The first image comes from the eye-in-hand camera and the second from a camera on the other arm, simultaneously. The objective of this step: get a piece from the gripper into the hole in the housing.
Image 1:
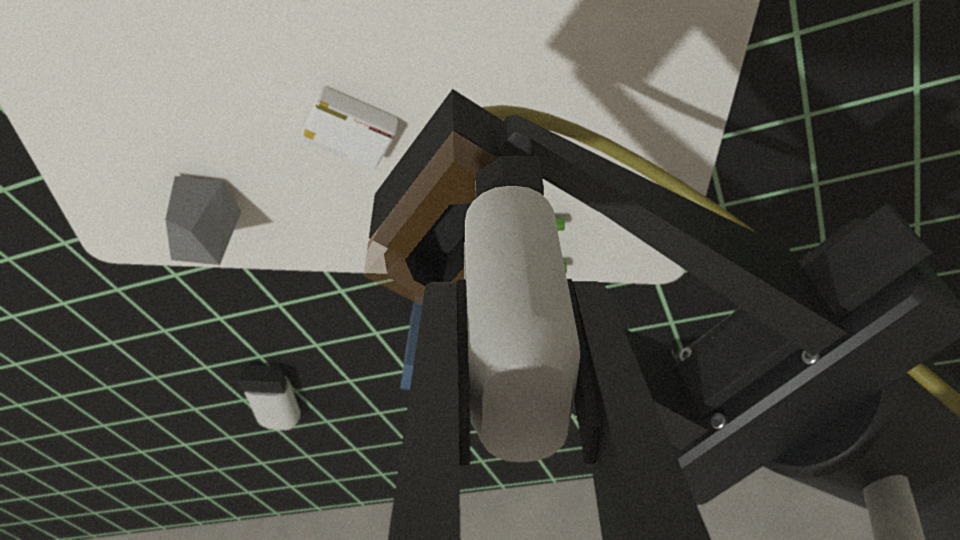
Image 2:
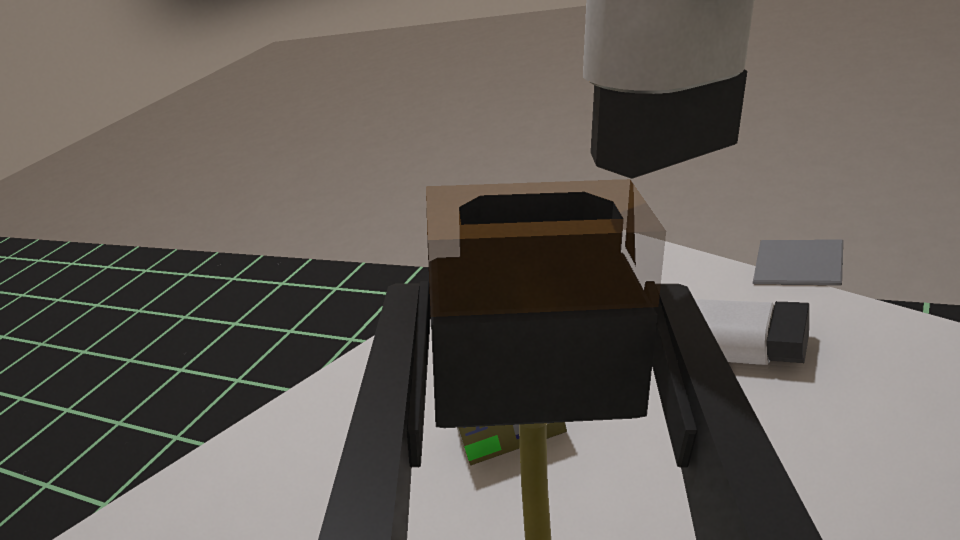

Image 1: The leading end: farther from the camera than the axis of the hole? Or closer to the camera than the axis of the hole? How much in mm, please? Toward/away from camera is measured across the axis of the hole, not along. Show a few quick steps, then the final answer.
Image 1: leading end at [504, 210], hole at [449, 245]
Image 2: leading end at [657, 151], hole at [537, 207]
Let g be the gap along the axis, d the offset away from image 1's camera, and s the offset to the right in image 1
s ≈ 11.3 mm
In image 1 it looks -6.6 mm out along the axis: 0.59 g + 0.81 d - 0.05 s = -6.6
In image 2 it looks 8.5 mm out along the axis: 0.93 g - 0.27 d - 0.26 s = 8.5
Solving: g = 8.4 mm, d = -13.5 mm
So: closer, 13.5 mm
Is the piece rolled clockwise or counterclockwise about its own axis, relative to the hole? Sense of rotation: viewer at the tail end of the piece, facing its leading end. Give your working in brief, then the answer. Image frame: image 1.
Across its leading end, its midline runs from [475, 210] to [534, 210]
Matched to the hole, that would run from [480, 196] to [528, 224]
So it's rolled about 35° counterclockwise
So: counterclockwise
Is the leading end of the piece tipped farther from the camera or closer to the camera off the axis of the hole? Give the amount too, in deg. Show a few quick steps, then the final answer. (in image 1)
If it were straight, the piece would be seen about 34° from end-on
It's seen about 34° from end-on
Its tail end leans 34 - 34 = 0°
So: 0°
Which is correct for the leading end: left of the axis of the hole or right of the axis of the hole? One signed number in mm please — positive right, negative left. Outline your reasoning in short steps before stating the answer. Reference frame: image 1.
Leading end at [504, 210], hole at [449, 245]
Gap along the axis ≈ 8.4 mm
Pushed straight in, it lands at [502, 187]
Its miss has a component of 55.4 px right
Scale that way ≈ 4.92 px/mm
Offset = 55.4 / 4.92 = 11.3 mm
So: +11.3
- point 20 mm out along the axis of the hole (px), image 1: [450, 308]
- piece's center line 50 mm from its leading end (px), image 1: [525, 408]
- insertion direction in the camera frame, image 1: [-0.03, -0.61, 0.79]
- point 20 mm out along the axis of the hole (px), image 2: [540, 76]
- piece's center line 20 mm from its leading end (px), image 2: [670, 12]
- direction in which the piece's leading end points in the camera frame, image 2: [0.01, 0.89, 0.45]
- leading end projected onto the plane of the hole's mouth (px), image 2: [652, 204]
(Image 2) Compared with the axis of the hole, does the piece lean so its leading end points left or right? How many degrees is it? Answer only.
0°
